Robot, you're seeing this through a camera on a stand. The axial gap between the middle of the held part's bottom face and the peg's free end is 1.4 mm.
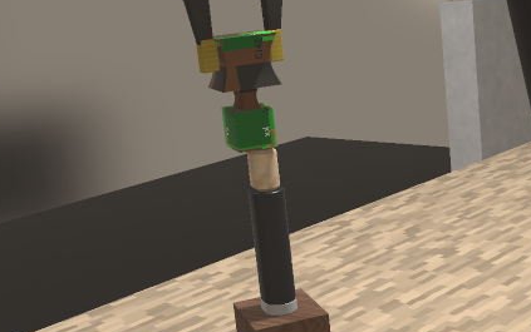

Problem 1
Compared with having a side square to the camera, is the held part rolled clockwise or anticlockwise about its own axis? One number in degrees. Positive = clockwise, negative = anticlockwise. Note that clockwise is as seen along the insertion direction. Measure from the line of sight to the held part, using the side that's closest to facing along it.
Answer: -16
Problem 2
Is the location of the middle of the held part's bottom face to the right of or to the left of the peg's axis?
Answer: Left
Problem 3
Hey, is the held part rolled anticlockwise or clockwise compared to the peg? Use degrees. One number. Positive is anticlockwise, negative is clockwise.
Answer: +2
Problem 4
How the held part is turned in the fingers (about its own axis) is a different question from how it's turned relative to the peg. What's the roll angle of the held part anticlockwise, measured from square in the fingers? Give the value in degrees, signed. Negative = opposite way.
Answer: -17
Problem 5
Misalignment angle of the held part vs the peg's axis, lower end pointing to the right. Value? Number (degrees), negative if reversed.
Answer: 0
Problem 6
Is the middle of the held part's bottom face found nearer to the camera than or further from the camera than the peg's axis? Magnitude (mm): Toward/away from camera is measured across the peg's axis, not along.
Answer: Can't tell exactly from this view: somewhere between 11 mm nearer and 6 mm further. A closer look or another angle would help.
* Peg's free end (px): [261, 147]
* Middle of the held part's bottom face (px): [251, 146]
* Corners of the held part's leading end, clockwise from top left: [225, 145], [262, 139], [278, 146], [239, 153]
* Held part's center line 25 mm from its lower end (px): [246, 104]
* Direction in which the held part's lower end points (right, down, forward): [0.10, 0.97, 0.21]
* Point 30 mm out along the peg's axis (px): [255, 97]
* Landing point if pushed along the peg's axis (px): [251, 148]
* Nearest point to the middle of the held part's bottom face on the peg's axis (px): [260, 145]
